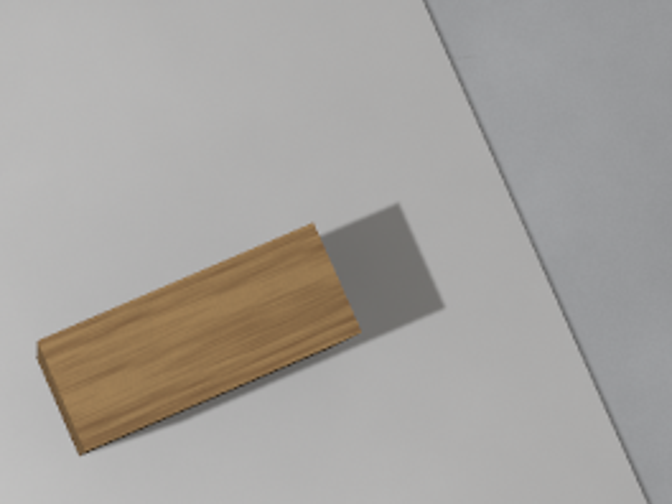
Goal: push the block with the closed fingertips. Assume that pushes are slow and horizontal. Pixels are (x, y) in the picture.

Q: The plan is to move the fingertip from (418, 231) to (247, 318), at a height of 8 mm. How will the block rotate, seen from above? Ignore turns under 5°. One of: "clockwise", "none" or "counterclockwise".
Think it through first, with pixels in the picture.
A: In the picture, it goes mostly left.
The center of mass is at (190, 345). Projected to the push's height, it's at (185, 350).
The push's line passes through the center of mass.
Pushing left, through the center of mass, slides it with almost no turn.
Answer: none
